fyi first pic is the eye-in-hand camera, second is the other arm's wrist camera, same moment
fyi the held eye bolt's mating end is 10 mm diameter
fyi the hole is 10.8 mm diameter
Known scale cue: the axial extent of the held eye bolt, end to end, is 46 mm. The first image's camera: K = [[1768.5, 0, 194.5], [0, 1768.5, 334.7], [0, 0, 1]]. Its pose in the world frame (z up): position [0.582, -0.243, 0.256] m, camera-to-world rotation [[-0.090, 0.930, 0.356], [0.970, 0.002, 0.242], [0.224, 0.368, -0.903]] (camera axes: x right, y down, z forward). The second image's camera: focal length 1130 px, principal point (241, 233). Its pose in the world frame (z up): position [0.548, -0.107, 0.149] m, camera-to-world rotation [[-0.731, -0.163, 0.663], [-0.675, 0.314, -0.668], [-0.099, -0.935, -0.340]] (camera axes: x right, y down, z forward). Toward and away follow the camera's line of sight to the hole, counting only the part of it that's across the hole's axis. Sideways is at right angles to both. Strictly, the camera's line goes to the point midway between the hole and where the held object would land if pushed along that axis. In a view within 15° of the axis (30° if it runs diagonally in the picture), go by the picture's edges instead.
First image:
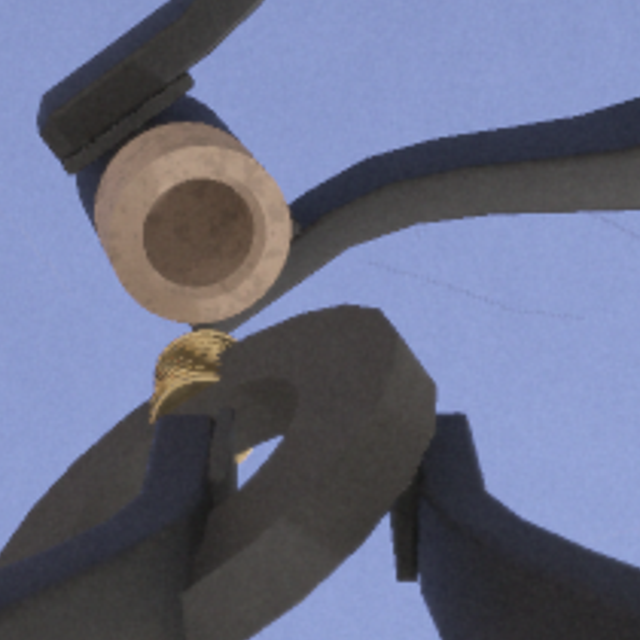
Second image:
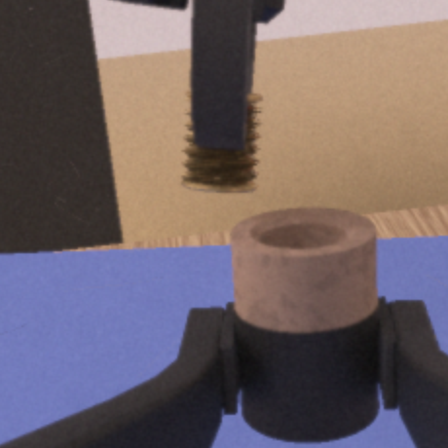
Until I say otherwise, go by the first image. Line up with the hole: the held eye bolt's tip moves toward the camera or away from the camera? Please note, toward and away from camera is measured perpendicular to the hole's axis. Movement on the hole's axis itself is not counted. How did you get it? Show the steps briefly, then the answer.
The first image: leading end at (206, 375), hole at (200, 236)
The second image: leading end at (219, 187), hole at (302, 230)
Let g be the gap along the axis, d the offset away from the first image's camera, and s the offset to the right in the first image
s ≈ -6.3 mm
In the first image it looks 11.2 mm out along the axis: 0.35 g + 0.94 d + 0.05 s = 11.2
In the second image it looks 5.8 mm out along the axis: 0.94 g + 0.04 d - 0.33 s = 5.8
Solving: g = 3.5 mm, d = 10.9 mm
=> Toward
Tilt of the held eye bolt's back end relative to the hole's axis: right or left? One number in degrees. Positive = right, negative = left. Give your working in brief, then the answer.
Leading end at (206, 375)
30 mm back along its center line: (202, 521)
If it were straight, that would be at (281, 513)
The difference has a component of 71.6 px left
At about 12.65 px/mm, that's 71.6 / 12.65 = 5.7 mm
Its back end leans asin(5.7 / 30) = 11° that way, so its leading end points right
=> -11
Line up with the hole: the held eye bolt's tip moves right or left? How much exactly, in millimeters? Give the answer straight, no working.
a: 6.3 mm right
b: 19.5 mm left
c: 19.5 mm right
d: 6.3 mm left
a
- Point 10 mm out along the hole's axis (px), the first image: (222, 269)
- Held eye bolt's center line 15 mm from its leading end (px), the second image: (226, 67)
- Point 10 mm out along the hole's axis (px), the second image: (299, 149)
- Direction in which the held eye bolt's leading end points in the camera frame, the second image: [-0.06, 0.98, 0.16]
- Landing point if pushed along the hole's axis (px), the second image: (220, 213)
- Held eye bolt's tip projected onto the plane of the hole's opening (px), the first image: (199, 362)
